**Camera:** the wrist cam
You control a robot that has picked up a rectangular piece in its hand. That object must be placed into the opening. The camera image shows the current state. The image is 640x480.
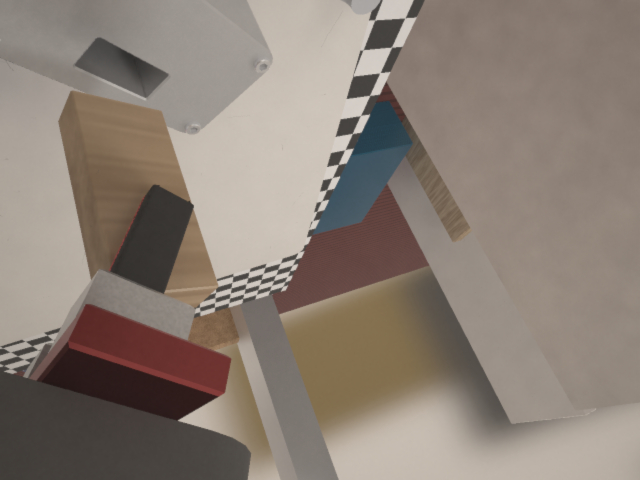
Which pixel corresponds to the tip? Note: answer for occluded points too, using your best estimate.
(112, 115)
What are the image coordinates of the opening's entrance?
(124, 71)
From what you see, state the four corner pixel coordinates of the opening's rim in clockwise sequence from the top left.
(98, 37), (169, 75), (146, 99), (74, 67)
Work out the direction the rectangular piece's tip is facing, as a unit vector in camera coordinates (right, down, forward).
[-0.37, -0.86, 0.36]
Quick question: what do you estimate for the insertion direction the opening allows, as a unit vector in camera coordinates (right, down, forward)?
[-0.37, -0.86, 0.35]
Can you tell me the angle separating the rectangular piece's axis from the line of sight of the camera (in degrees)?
47
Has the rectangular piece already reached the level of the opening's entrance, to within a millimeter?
No
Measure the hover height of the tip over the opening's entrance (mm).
22
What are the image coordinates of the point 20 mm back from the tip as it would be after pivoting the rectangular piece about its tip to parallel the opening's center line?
(126, 169)
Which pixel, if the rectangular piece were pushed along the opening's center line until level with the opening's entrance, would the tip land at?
(98, 63)
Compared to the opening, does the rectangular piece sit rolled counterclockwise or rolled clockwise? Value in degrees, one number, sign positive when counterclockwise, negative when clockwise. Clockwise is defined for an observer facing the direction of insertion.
13
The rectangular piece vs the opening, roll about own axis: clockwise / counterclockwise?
Counterclockwise
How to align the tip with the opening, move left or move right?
Right
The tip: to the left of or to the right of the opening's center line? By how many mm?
7 mm left
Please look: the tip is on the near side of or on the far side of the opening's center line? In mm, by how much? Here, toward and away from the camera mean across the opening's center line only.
5 mm to the near side
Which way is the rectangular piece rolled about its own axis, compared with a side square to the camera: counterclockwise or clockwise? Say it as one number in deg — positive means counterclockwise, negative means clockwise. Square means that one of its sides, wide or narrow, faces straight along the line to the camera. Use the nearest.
-29
